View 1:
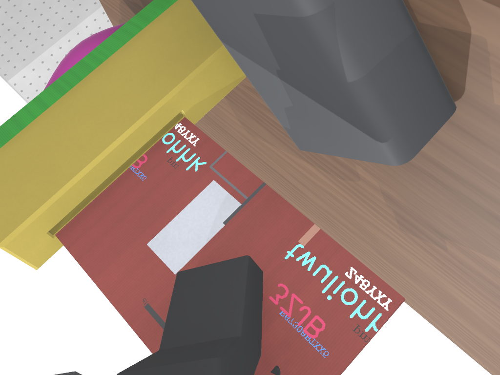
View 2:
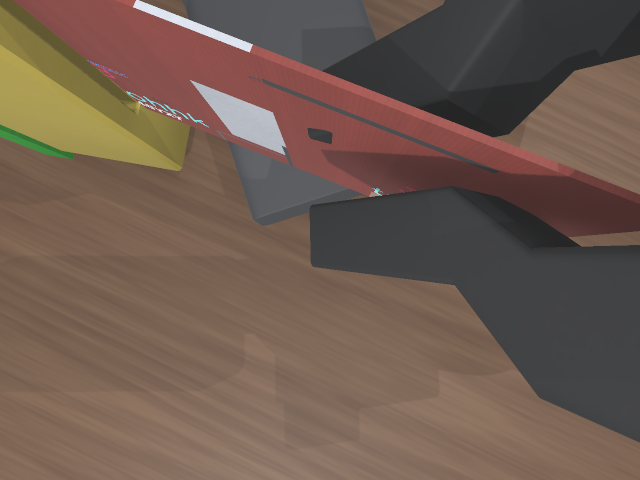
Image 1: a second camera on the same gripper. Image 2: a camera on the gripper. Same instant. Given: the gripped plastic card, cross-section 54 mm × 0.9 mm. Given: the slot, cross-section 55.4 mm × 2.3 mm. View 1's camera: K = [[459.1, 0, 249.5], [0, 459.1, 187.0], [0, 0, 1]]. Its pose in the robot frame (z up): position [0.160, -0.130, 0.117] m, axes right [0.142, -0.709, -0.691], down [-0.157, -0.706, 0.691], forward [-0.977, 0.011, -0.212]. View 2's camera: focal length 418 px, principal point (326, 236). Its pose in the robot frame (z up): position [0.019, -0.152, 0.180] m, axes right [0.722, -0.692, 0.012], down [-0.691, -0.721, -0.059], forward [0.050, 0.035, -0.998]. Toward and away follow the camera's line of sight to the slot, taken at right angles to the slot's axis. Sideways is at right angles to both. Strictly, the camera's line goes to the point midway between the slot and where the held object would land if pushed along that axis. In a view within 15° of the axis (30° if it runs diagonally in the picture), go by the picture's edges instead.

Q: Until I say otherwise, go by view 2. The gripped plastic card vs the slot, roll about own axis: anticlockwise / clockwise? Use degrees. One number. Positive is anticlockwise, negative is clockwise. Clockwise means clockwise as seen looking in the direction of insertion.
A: +0.8
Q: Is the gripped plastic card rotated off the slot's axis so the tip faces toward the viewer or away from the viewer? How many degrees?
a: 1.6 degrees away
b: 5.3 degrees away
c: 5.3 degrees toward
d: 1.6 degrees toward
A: b
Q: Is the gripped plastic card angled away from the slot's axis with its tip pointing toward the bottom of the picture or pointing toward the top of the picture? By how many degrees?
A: 10.7 degrees up
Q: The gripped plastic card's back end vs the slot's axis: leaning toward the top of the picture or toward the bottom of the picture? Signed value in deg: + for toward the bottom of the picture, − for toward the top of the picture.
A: +10.7
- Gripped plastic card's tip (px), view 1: (122, 174)
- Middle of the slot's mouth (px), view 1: (120, 172)
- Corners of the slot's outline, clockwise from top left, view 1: (49, 232), (181, 112), (184, 117), (54, 236)
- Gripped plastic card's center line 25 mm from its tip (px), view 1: (172, 223)
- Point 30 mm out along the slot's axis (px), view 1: (172, 221)
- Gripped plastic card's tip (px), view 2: (76, 48)
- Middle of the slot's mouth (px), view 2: (66, 47)
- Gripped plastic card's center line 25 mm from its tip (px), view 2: (212, 102)
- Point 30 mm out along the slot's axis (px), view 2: (241, 78)
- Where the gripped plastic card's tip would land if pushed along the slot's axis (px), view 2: (67, 47)
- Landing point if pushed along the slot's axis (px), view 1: (120, 171)
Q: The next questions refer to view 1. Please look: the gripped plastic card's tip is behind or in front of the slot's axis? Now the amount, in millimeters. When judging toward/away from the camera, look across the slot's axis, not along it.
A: 0.1 mm in front
